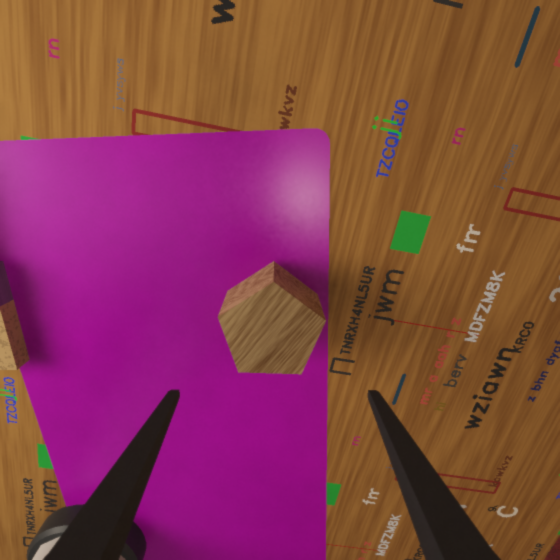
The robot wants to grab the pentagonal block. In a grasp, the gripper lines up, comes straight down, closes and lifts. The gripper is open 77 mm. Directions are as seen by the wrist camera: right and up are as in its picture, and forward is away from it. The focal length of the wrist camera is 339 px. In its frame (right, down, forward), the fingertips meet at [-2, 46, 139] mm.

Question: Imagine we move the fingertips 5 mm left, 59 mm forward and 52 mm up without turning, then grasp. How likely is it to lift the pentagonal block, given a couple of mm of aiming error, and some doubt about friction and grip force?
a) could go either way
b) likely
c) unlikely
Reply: c
